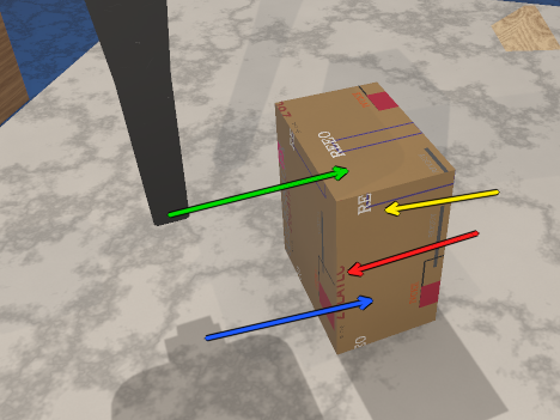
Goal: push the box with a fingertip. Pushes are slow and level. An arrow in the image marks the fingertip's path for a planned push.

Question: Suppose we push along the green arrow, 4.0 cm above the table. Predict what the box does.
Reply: It slides, and turns clockwise by about 40° (seen from above).
